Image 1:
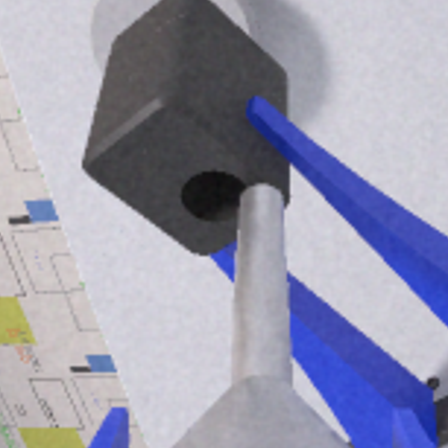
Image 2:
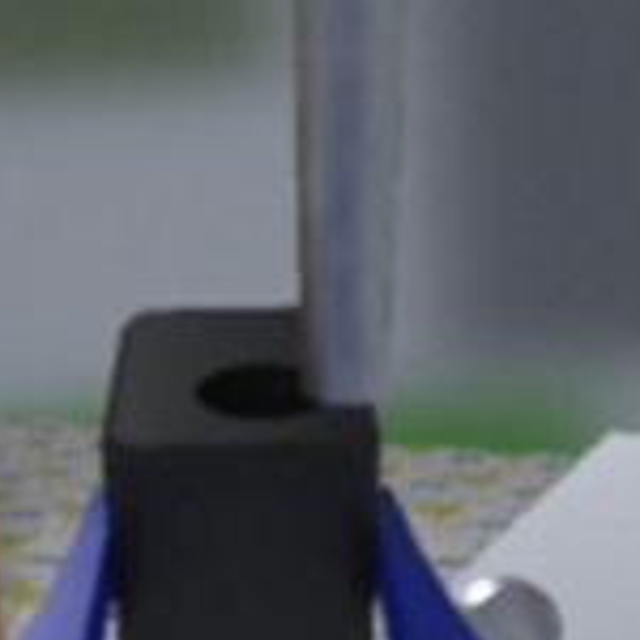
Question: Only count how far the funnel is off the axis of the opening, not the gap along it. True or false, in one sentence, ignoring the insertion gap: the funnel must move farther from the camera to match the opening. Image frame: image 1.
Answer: True, it must move farther from the camera.

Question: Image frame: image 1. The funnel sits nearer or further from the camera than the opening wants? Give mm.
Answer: Nearer, 1.9 mm.

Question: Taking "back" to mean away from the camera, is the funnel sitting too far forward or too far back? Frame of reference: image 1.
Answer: too far forward

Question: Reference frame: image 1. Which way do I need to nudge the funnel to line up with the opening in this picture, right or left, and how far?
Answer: Left, 9.4 mm

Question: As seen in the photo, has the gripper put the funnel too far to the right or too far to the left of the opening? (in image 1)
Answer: It has put it too far to the right.

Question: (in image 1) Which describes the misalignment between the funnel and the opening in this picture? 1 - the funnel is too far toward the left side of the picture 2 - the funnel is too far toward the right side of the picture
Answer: 2
